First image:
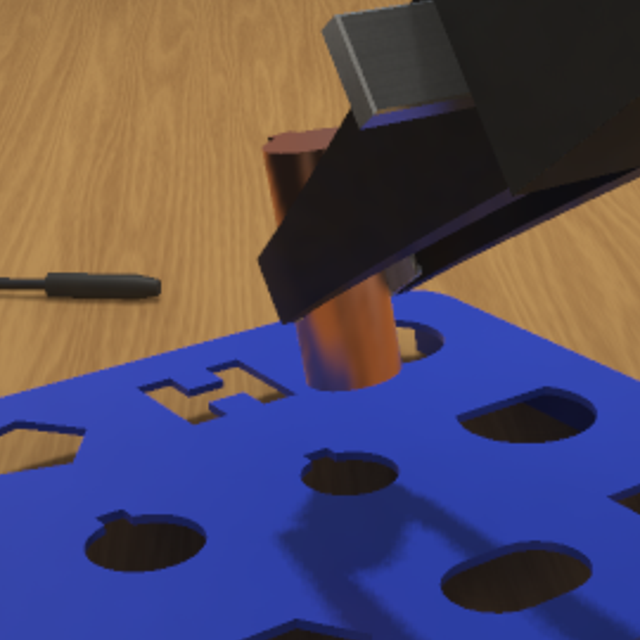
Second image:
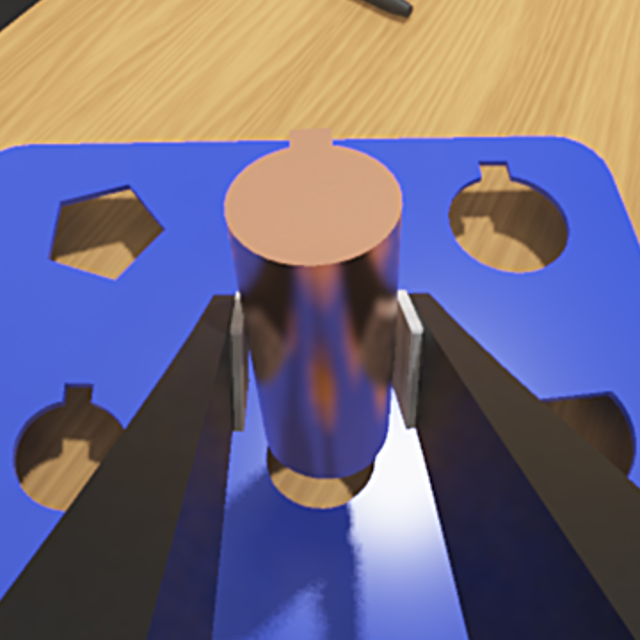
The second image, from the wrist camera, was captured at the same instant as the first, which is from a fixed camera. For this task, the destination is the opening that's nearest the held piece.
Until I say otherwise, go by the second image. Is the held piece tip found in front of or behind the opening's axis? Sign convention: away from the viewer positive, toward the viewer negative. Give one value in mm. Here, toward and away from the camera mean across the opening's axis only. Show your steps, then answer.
The second image: tip at (327, 424), opening at (321, 456)
The first image: tip at (354, 373), opening at (349, 473)
Let g be the gap along the axis, d the offset away from the second image's camera, and s the offset to the right in the second image
s ≈ 0.3 mm
In the second image it looks 5.8 mm out along the axis: 0.36 g + 0.93 d = 5.8
In the first image it looks 22.4 mm out along the axis: 0.9 g + 0.4 d + 0.18 s = 22.4
Solving: g = 26.6 mm, d = -4.1 mm
Answer: -4.1
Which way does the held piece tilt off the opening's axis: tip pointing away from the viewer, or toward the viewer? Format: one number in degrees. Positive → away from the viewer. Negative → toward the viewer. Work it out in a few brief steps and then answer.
If it were straight, the held piece would be seen about 24° from end-on
It's seen about 30° from end-on
Its back end leans 30 - 24 = 6° away from the viewer, so its tip points toward the viewer
Answer: -6
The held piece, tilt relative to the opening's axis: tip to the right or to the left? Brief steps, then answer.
Tip at (327, 424)
50 mm back along its center line: (314, 222)
If it were straight, that would be at (346, 258)
The difference has a component of 36.0 px to the left
At about 8.08 px/mm, that's 36.0 / 8.08 = 4.5 mm
Its back end leans asin(4.5 / 50) = 5° that way, so its tip points to the right
Answer: right
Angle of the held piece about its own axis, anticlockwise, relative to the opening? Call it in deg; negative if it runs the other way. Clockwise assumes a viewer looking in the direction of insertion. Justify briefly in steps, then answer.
Across its tip, its midline runs from (265, 426) to (388, 420)
Matched to the opening, that would run from (265, 427) to (388, 419)
So it's rolled about 1° clockwise
Answer: -1
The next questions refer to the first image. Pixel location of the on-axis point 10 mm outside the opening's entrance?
(348, 434)
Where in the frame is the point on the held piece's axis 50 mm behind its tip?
(315, 157)
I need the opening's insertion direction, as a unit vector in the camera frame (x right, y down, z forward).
[0.01, 0.91, 0.41]
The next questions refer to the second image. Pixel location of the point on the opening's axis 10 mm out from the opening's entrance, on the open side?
(323, 438)
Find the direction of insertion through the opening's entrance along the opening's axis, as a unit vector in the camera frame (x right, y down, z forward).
[0.00, 0.71, 0.71]
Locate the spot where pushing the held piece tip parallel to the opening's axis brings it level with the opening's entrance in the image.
(320, 474)
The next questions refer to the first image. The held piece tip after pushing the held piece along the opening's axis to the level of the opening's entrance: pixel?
(358, 479)
